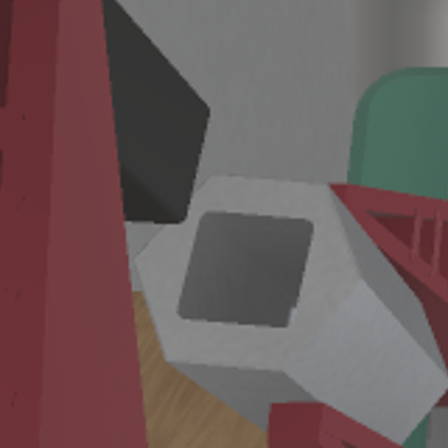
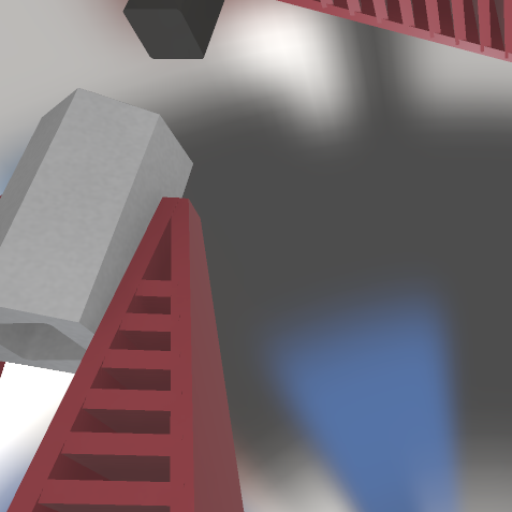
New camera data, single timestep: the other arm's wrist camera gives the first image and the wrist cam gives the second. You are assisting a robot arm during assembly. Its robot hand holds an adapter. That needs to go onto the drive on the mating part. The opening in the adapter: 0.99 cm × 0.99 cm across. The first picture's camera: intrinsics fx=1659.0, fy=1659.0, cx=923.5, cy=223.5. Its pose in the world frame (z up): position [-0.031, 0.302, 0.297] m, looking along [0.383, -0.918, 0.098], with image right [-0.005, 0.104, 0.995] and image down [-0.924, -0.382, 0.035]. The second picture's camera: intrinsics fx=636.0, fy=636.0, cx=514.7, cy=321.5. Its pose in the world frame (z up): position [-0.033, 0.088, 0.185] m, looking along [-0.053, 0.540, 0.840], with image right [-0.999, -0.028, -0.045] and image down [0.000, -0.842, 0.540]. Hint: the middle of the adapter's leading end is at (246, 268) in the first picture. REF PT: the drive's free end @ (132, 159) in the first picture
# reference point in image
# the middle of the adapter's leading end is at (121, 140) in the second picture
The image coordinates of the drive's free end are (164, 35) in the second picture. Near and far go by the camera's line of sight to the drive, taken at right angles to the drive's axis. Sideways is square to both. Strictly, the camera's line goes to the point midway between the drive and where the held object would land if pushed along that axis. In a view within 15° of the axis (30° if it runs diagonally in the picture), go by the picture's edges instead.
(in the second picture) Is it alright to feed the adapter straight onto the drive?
Yes. It's lined up and straight, so guide it straight on.
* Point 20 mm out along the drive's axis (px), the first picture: (229, 252)
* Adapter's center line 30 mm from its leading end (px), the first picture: (346, 364)
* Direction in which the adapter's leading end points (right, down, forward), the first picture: [0.04, -0.35, -0.93]
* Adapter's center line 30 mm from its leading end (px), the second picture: (48, 314)
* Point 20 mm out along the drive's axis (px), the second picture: (129, 121)
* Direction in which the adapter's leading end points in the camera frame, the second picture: [0.01, -0.87, 0.49]
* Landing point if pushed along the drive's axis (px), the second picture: (165, 35)
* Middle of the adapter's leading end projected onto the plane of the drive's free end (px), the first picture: (133, 160)
